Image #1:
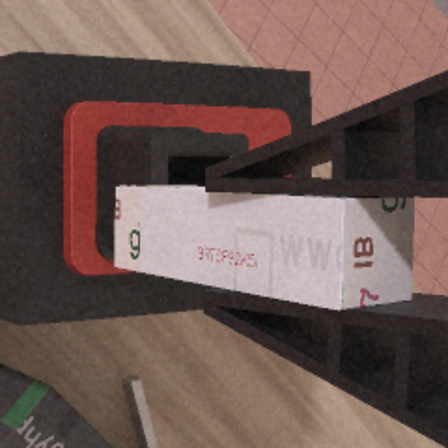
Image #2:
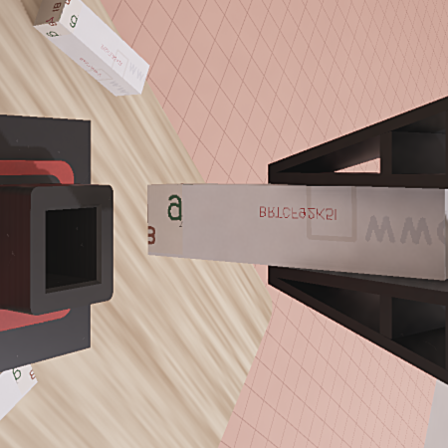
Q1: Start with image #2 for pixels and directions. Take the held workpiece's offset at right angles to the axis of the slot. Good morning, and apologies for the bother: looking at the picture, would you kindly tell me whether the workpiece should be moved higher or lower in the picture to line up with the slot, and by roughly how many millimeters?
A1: Lower, by 8 mm

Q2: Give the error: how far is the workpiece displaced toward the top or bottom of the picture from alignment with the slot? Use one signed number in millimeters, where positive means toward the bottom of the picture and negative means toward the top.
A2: -8 mm

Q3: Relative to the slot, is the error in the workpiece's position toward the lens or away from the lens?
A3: Away from the lens

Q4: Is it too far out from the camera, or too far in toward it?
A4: Too far out from the camera, 19 mm.
